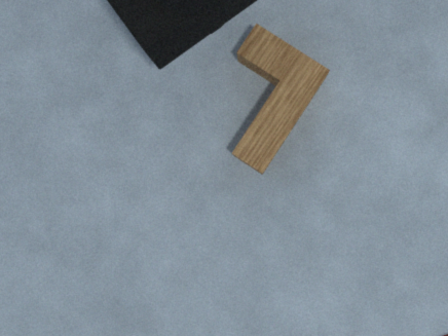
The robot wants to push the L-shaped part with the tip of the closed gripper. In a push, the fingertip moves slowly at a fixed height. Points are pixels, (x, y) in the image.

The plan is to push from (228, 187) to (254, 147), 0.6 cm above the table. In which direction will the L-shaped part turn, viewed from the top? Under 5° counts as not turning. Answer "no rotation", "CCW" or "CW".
no rotation
